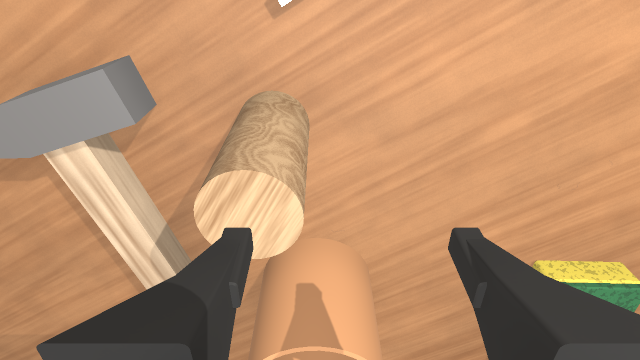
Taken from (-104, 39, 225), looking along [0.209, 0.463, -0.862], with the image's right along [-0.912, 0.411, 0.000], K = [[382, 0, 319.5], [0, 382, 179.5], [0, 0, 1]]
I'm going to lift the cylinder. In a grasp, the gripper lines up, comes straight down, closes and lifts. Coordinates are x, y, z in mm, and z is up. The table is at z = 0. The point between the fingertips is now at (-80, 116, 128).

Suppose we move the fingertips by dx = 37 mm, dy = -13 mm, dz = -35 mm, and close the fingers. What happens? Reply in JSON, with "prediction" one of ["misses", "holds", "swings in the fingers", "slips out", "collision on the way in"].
{"prediction": "holds"}

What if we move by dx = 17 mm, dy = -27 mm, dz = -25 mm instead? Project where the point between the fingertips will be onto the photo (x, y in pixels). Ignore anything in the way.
(275, 154)

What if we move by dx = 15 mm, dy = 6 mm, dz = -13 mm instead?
(317, 240)

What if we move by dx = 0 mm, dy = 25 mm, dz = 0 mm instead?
(376, 287)

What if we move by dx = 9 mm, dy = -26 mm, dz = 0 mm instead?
(291, 184)
